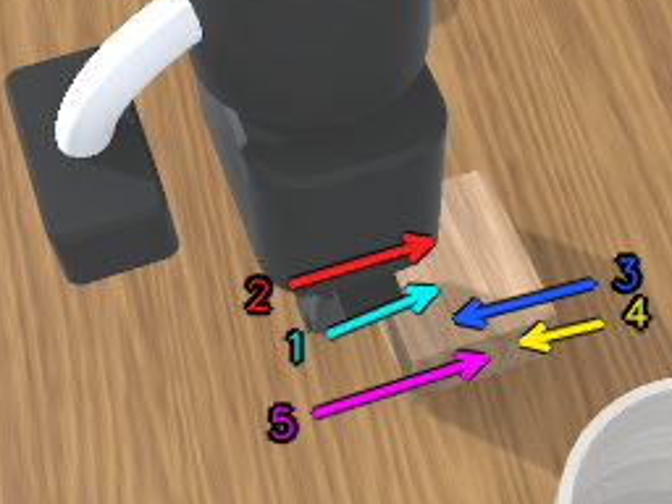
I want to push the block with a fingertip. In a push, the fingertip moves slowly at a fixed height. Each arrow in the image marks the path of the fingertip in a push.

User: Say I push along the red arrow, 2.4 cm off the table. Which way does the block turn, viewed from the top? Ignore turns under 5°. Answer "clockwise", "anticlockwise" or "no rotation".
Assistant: clockwise
